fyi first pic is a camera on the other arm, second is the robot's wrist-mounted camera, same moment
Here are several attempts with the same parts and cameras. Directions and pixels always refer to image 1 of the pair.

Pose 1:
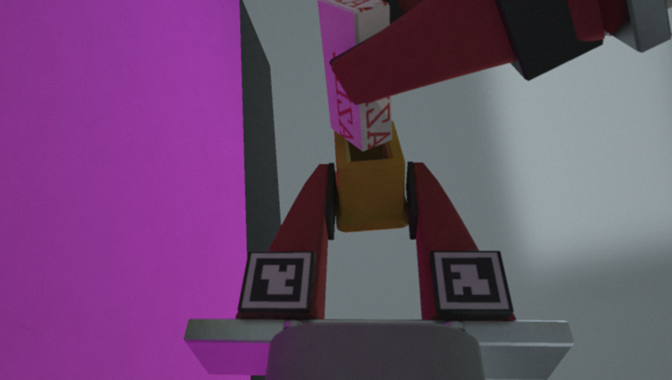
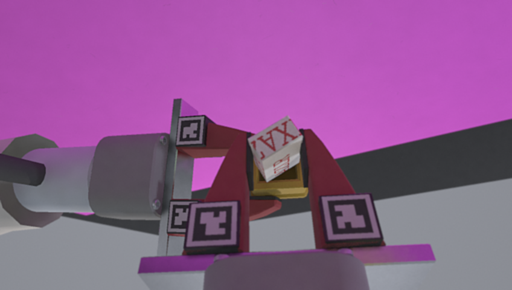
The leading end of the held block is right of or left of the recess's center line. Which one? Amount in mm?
left, 2 mm

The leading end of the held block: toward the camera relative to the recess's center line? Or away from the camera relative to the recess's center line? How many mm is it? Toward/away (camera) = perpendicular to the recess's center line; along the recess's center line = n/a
0 mm

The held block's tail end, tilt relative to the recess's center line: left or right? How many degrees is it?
left, 1 deg

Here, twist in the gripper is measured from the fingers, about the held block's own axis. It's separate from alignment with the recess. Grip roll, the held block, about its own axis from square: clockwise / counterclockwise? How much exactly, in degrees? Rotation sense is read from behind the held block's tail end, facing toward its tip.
counterclockwise, 29 deg

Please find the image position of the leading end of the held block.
(360, 135)

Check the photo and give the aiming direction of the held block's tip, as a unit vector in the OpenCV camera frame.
[0.09, 0.81, 0.58]

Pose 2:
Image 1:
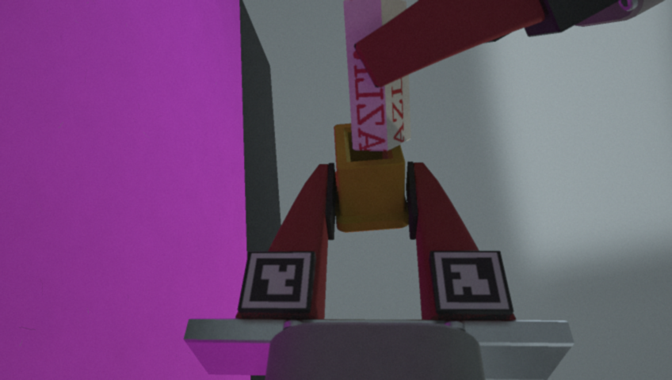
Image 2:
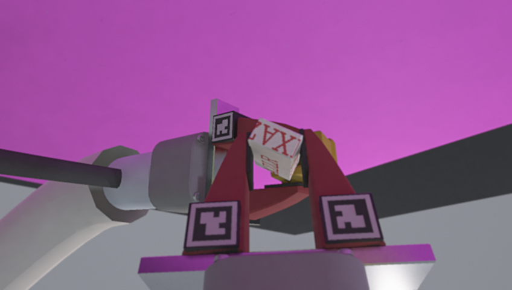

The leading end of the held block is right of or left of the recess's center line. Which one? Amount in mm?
right, 5 mm

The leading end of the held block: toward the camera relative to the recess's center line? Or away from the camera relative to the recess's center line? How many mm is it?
toward, 8 mm

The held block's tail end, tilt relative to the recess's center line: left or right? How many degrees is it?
left, 1 deg

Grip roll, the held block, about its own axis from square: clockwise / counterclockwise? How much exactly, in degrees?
clockwise, 29 deg

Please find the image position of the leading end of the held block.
(383, 145)

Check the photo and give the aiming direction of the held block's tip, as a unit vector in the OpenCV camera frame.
[0.07, 0.96, 0.25]

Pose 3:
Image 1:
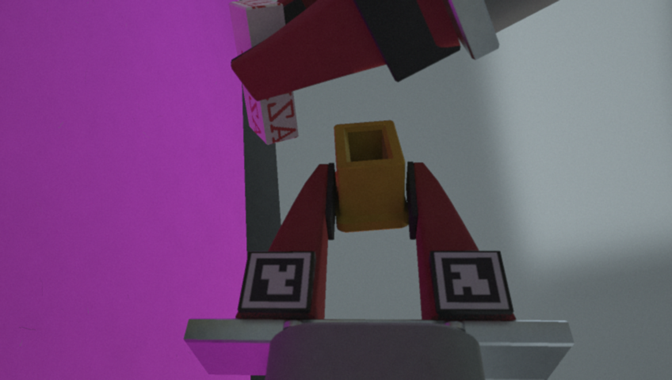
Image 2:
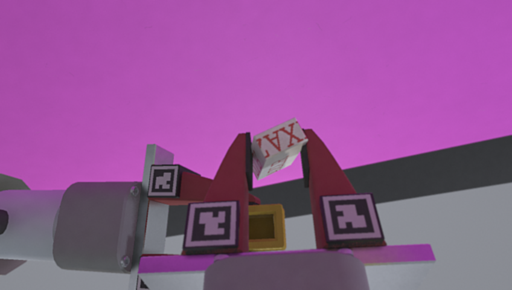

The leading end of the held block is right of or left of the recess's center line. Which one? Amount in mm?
left, 29 mm

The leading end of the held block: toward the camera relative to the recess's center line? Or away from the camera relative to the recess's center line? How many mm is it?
away, 10 mm

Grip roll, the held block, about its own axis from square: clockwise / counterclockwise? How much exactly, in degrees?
counterclockwise, 24 deg

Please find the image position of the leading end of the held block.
(273, 132)

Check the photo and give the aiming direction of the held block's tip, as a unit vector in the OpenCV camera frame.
[0.07, 0.88, 0.48]

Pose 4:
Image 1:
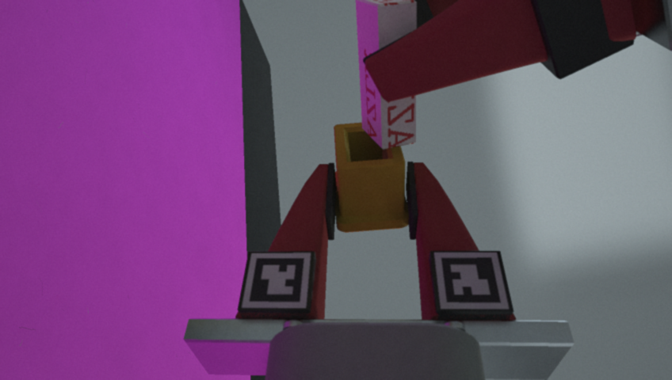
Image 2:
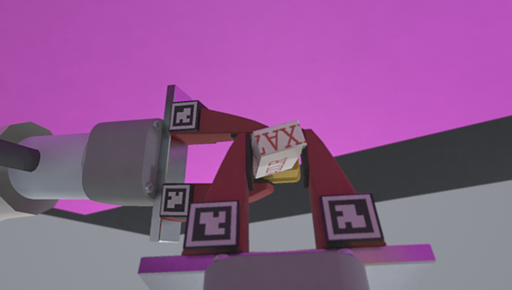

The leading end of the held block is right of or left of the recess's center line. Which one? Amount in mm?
right, 6 mm

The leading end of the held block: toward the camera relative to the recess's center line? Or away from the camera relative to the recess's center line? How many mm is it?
away, 1 mm

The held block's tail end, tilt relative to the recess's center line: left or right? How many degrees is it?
left, 1 deg

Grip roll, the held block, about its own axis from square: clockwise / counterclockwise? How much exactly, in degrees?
counterclockwise, 14 deg

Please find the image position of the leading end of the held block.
(387, 136)

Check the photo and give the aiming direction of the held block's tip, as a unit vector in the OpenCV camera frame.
[0.07, 0.88, 0.47]
